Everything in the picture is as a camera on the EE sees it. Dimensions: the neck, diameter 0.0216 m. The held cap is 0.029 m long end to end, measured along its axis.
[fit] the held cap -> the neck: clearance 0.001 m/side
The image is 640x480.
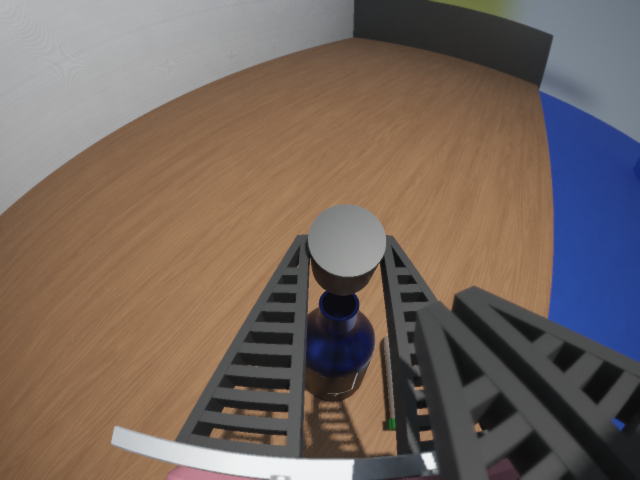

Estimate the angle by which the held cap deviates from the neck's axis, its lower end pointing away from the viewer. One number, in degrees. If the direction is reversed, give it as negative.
+20
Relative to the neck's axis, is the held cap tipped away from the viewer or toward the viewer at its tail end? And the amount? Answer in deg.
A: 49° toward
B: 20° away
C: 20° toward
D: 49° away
C
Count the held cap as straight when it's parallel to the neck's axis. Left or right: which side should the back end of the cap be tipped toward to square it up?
Left
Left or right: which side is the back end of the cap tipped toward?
Right
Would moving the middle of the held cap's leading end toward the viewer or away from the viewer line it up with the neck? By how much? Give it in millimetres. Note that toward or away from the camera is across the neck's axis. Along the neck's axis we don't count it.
away, 2 mm
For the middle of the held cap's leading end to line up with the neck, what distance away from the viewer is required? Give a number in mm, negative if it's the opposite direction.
+2
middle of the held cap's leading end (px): [342, 265]
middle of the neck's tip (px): [339, 303]
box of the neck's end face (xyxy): [319, 286, 358, 320]
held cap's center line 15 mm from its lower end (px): [344, 253]
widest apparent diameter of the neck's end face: 39 px
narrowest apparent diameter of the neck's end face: 33 px
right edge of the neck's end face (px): [358, 304]
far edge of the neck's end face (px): [340, 287]
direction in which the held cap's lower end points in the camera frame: [0.02, 0.38, 0.92]
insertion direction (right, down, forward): [0.01, 0.68, 0.73]
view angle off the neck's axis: 31°
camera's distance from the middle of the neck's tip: 16.2 cm
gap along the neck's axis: 35 mm
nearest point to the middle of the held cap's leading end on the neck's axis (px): [342, 260]
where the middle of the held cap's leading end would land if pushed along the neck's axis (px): [339, 306]
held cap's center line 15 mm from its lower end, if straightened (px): [344, 241]
